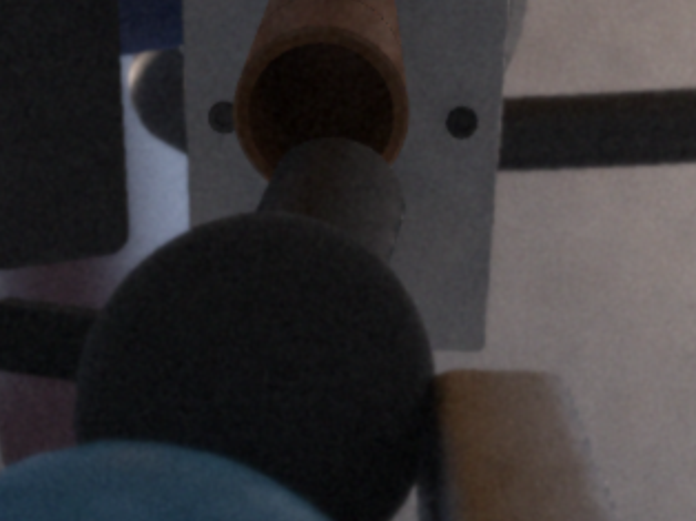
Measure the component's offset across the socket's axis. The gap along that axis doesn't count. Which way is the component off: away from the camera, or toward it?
away

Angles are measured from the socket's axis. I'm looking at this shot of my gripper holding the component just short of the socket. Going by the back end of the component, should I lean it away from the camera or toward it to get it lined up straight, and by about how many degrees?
Toward the camera, 16°

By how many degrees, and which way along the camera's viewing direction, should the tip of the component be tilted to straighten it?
16° away from the camera

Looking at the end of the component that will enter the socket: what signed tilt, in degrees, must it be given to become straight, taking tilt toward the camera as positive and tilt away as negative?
-16°

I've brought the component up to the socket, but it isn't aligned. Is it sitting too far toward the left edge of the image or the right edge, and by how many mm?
The right edge, 2.0 mm

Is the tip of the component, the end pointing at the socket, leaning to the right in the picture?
Yes

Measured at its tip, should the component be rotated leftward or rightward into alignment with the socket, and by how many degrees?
Leftward, 10°

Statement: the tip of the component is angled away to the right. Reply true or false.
true
